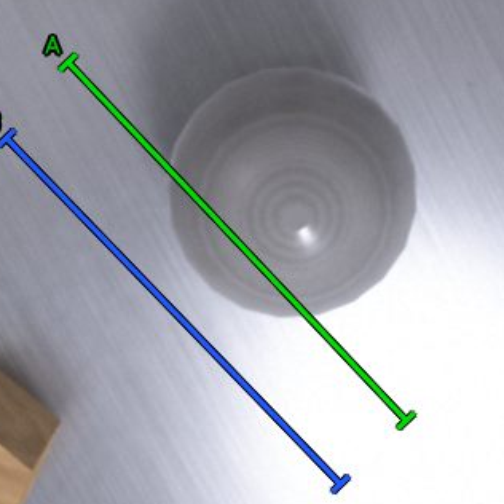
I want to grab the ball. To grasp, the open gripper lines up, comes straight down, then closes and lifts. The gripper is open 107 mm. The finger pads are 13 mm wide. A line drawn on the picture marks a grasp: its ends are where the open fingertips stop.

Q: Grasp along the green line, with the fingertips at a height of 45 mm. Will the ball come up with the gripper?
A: No
